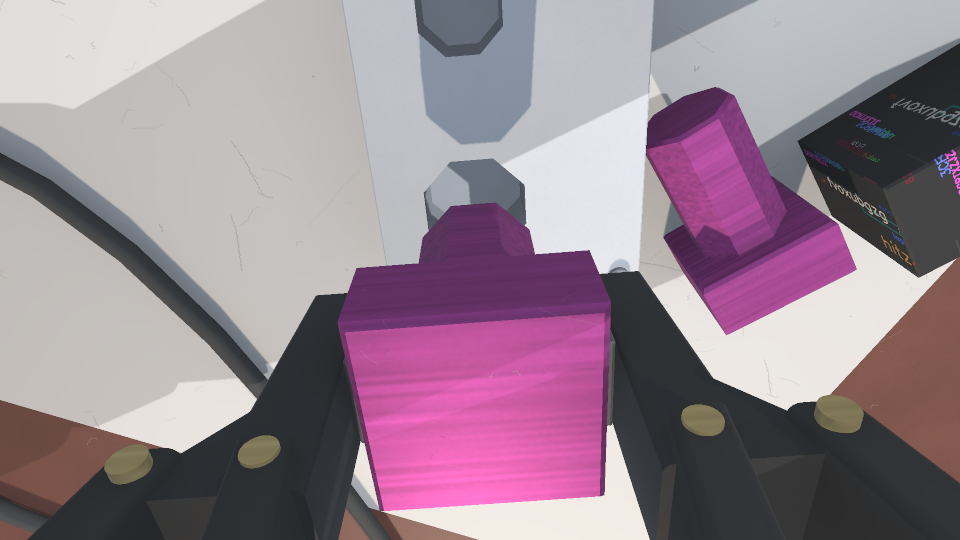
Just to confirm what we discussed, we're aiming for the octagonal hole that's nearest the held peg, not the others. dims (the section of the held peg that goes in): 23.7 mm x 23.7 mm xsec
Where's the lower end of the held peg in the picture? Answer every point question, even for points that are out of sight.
(477,251)

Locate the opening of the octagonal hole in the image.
(475,208)

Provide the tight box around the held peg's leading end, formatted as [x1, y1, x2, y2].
[428, 205, 526, 293]

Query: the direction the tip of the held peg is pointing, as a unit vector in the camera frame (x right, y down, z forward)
[-0.02, -0.47, 0.88]

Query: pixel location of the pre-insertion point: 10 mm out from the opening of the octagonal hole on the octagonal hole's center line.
(476,224)

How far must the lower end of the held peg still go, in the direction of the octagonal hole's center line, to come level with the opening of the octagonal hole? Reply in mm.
18 mm

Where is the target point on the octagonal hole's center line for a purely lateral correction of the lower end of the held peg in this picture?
(476,238)

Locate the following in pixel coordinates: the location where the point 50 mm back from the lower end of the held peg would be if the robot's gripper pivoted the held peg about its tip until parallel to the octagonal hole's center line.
(482,397)

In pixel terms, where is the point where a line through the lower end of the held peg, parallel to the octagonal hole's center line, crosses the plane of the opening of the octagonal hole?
(476,219)

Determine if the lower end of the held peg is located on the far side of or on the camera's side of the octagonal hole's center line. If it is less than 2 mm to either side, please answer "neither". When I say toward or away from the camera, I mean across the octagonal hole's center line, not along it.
Far side

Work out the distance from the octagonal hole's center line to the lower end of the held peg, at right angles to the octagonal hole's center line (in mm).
3 mm
